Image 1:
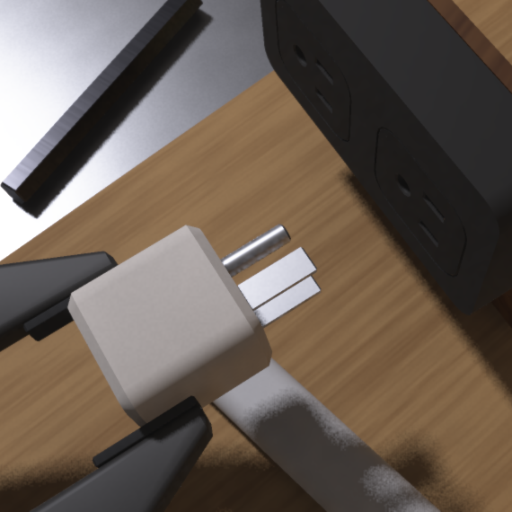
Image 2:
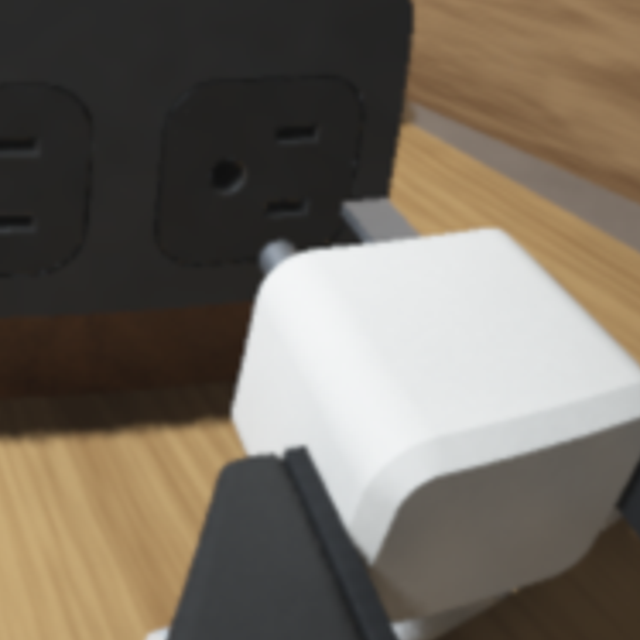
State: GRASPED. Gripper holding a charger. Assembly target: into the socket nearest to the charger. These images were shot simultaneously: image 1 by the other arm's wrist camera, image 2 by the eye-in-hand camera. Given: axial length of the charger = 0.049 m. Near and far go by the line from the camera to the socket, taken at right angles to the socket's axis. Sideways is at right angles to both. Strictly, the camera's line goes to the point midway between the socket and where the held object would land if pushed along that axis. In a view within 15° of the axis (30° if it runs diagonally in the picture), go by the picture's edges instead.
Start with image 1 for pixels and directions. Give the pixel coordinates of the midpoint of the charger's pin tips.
[300, 251]
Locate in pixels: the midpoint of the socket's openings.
[417, 203]
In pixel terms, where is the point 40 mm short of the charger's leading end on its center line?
[143, 347]
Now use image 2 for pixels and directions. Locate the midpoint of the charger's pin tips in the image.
[318, 251]
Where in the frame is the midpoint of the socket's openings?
[262, 173]
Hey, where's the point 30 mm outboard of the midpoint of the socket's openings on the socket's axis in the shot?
[341, 263]
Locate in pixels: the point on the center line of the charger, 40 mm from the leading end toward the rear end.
[464, 466]
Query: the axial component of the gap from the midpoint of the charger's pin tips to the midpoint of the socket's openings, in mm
30 mm
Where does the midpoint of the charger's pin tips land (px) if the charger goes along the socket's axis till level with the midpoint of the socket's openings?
[242, 162]
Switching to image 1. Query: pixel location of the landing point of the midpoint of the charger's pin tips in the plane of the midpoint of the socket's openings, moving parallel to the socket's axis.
[408, 187]
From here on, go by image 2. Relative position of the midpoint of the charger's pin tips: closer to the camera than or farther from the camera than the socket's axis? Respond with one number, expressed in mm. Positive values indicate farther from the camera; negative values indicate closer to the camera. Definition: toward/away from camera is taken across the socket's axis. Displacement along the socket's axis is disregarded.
-4
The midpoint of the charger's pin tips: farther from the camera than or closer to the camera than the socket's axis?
Closer
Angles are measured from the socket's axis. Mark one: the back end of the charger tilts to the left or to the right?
left
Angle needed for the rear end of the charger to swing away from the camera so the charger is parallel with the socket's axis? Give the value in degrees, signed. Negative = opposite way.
-3
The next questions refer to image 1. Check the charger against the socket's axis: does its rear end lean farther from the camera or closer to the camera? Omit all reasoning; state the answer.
Farther
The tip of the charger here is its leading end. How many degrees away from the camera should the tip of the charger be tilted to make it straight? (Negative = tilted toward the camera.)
4°
